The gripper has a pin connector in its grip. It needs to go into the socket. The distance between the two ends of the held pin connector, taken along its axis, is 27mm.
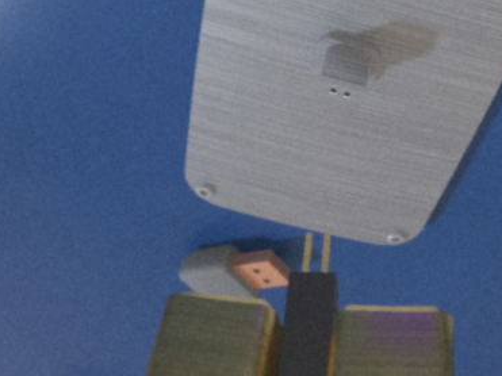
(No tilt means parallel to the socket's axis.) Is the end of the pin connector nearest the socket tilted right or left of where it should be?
left
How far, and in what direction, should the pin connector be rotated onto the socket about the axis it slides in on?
18 degrees clockwise
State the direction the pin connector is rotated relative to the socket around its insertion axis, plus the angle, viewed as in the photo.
counterclockwise, 18°
